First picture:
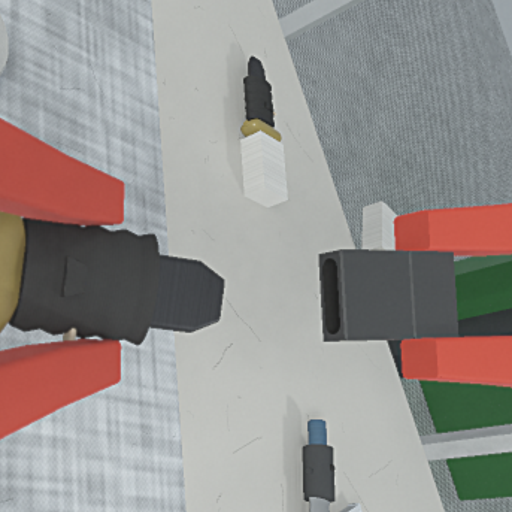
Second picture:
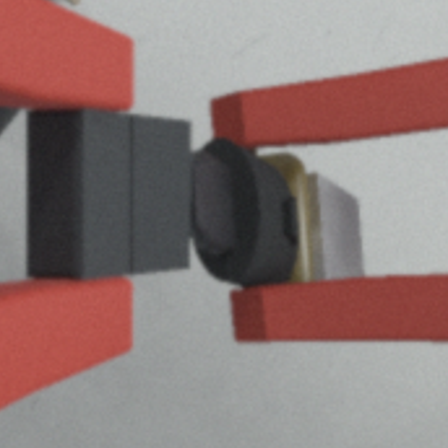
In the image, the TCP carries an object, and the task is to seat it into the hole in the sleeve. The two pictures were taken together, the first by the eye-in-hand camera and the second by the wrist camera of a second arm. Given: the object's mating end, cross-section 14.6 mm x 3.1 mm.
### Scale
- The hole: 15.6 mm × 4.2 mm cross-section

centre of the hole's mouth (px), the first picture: [331, 296]
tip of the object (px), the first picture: [220, 300]
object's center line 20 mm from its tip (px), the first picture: [129, 287]
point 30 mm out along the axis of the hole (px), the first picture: [206, 296]
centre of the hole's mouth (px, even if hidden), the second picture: [166, 194]
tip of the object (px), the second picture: [188, 193]
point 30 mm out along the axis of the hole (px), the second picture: [249, 194]
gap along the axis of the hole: 23 mm
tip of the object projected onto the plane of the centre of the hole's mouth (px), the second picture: [120, 193]
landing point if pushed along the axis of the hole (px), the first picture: [310, 300]
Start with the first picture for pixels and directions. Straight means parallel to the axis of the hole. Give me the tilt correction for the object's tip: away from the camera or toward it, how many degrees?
Away from the camera, 5°
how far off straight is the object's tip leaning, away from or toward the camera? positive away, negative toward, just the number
-5°
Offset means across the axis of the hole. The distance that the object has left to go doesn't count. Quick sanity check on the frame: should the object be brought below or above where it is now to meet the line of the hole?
Above
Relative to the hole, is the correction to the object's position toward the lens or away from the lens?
Toward the lens
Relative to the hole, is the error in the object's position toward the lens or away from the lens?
Away from the lens
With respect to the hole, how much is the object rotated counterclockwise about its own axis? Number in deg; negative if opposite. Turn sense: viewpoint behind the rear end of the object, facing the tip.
-7
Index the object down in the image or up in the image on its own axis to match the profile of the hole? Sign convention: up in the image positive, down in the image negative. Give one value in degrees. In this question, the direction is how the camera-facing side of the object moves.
7
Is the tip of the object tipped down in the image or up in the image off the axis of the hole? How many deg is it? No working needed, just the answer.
8° down
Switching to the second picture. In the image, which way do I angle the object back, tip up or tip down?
Tip down
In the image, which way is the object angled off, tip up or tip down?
Tip up
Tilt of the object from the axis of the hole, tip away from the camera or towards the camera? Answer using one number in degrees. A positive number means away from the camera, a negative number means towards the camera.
-4
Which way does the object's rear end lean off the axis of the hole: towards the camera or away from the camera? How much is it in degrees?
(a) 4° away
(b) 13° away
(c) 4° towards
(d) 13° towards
a
